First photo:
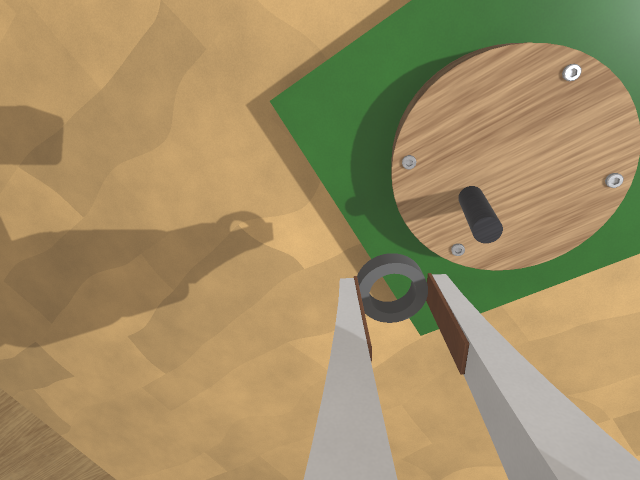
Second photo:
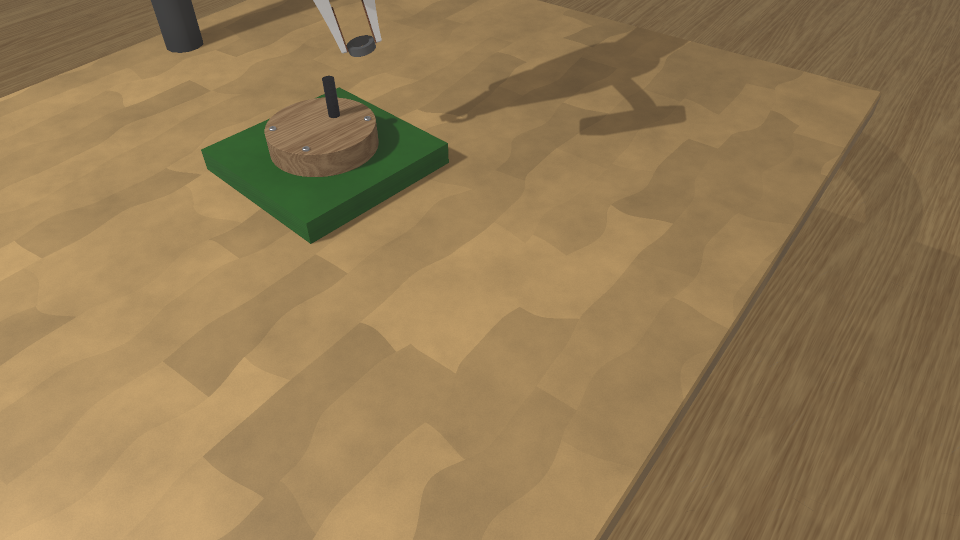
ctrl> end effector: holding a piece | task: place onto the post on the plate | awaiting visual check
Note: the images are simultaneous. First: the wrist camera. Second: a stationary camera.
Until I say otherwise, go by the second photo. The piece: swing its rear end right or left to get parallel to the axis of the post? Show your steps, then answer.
Leading end at (362,49)
10 mm back along its center line: (359,39)
If it were straight, that would be at (361,39)
The difference has a component of 2.1 px left
At about 1.11 px/mm, that's 2.1 / 1.11 = 1.9 mm
Its rear end leans asin(1.9 / 10) = 11° that way, so its leading end points right
Answer: Right
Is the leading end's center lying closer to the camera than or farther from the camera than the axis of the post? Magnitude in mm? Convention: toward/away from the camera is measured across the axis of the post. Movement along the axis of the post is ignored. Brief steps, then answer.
The second photo: leading end at (362,49), post at (328,78)
The first photo: leading end at (389,282), post at (487,230)
Let g be the gap along the axis, d the offset away from the second photo's camera, and s the offset to the right in the second photo
s ≈ 35.0 mm
In the second photo it looks 21.5 mm out along the axis: 0.9 g + 0.44 d - 0.01 s = 21.5
In the first photo it looks -39.5 mm across the axis (right is positive): -0.56 d - 0.83 s = -39.5
Solving: g = 15.2 mm, d = 18.7 mm
Answer: 18.7 mm farther
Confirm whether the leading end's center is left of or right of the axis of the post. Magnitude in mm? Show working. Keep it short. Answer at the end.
Leading end at (362,49), post at (328,78)
Gap along the axis ≈ 15.1 mm
Pushed straight on, it lands at (364,65)
Its miss has a component of 38.3 px right
Scale that way ≈ 1.1 px/mm
Offset = 38.3 / 1.1 = 34.8 mm
Answer: 34.8 mm right
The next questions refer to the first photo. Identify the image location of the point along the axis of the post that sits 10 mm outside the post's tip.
(493,241)
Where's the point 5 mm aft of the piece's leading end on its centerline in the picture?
(391,290)
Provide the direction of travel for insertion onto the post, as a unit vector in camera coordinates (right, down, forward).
[0.16, -0.43, 0.89]
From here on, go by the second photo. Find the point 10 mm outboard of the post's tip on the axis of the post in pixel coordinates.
(326,68)
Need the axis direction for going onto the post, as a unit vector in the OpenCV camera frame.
[0.01, 0.74, 0.68]
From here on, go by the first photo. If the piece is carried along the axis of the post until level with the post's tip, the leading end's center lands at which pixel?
(389,263)
